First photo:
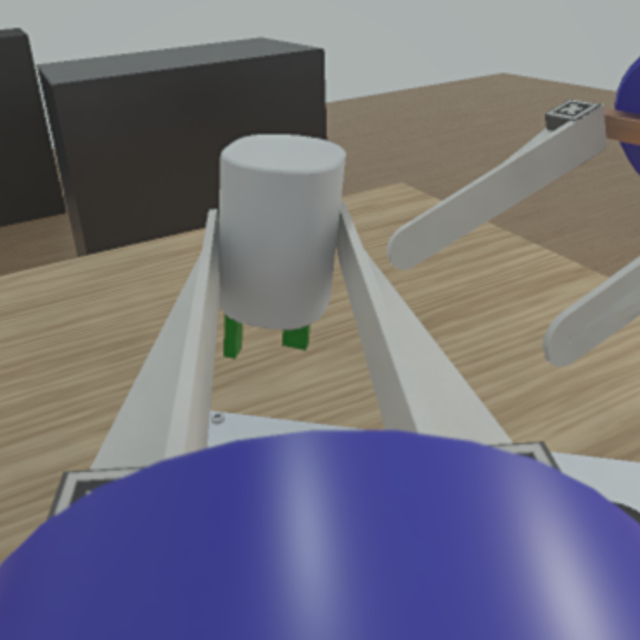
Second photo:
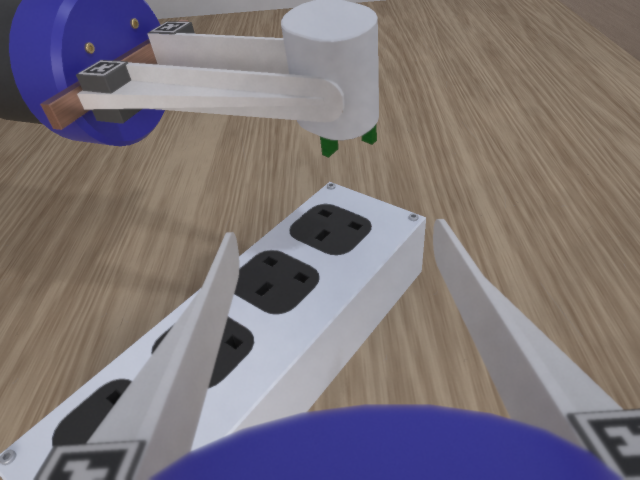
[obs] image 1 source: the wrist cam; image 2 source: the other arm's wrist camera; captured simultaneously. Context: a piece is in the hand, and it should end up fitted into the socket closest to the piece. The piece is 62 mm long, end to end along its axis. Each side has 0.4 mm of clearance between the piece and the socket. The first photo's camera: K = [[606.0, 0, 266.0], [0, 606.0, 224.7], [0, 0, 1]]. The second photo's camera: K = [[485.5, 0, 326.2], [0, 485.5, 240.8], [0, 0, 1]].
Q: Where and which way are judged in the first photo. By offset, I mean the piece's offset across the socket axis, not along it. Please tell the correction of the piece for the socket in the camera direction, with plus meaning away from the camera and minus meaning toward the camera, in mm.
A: -10.2 mm

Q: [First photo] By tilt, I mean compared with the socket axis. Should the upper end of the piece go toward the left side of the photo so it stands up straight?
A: Yes

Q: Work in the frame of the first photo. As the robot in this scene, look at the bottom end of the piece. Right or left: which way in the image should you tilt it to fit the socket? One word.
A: right

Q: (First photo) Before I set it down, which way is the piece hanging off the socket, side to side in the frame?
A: Right

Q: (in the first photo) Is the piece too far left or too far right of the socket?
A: right

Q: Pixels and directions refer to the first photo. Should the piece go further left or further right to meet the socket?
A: left

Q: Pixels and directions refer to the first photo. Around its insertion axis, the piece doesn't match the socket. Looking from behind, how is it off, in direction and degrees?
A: Clockwise by 2°
